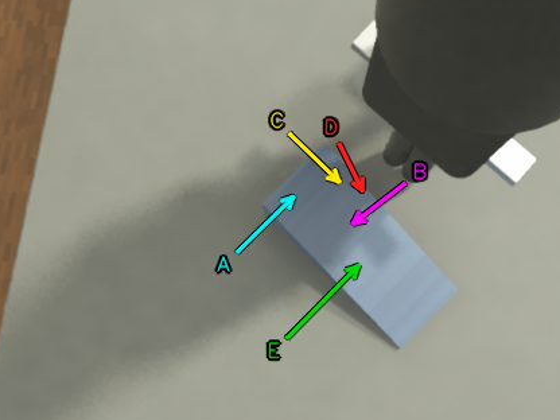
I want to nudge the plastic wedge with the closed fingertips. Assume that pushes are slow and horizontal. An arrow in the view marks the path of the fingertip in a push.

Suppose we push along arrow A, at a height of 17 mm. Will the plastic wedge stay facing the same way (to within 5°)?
No
